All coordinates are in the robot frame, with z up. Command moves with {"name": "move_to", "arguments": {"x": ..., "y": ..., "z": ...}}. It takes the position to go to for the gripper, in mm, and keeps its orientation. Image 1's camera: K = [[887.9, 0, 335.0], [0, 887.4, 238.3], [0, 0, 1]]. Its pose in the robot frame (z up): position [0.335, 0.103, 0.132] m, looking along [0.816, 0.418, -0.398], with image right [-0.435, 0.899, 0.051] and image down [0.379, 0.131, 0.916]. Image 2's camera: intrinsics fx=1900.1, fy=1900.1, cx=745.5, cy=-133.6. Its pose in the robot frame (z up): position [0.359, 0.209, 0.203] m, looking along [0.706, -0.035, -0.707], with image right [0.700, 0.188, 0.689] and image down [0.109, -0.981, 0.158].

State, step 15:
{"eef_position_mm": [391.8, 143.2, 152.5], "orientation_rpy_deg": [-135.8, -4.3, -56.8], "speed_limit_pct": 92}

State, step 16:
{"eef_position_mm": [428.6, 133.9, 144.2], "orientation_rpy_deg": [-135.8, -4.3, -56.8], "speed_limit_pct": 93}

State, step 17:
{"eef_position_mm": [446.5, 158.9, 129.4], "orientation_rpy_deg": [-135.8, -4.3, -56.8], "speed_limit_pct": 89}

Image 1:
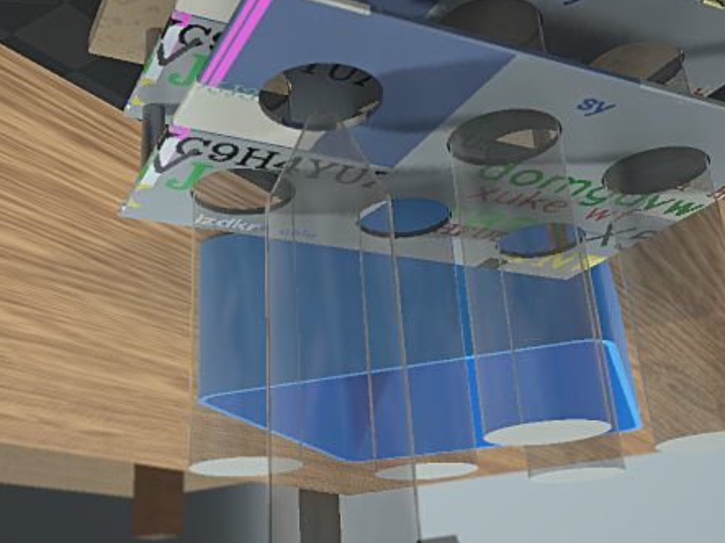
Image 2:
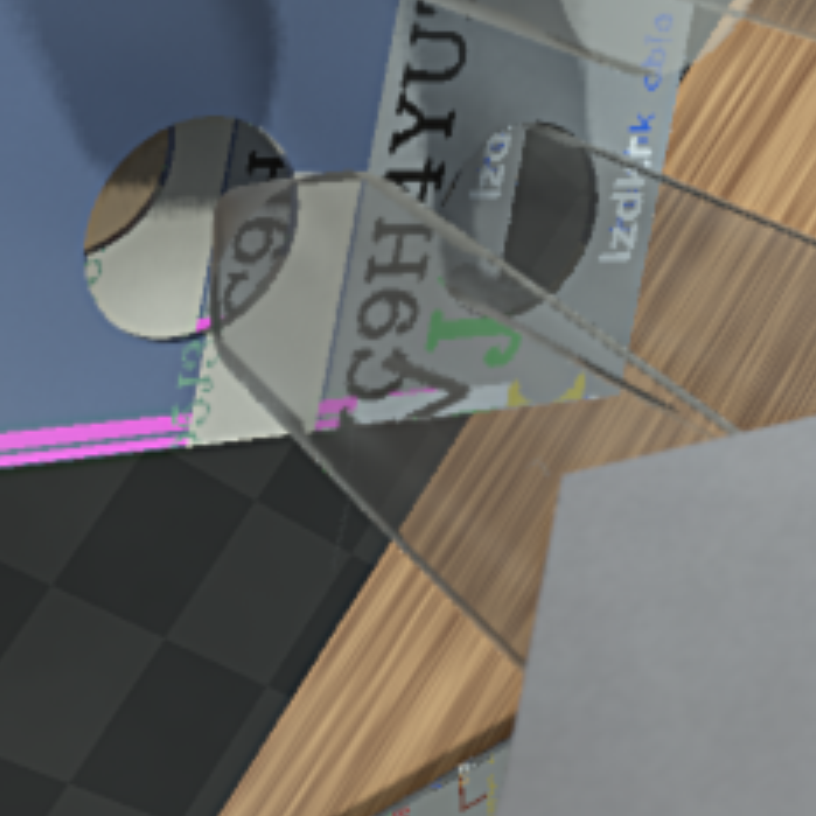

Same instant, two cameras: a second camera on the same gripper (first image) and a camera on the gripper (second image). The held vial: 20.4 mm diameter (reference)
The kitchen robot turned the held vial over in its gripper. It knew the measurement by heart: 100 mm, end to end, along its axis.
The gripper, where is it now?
[446.5, 158.9, 129.4]

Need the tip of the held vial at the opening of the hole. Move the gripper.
{"name": "move_to", "arguments": {"x": 443.1, "y": 156.9, "z": 128.0}}

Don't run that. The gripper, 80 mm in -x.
{"name": "move_to", "arguments": {"x": 366.5, "y": 158.9, "z": 129.4}}
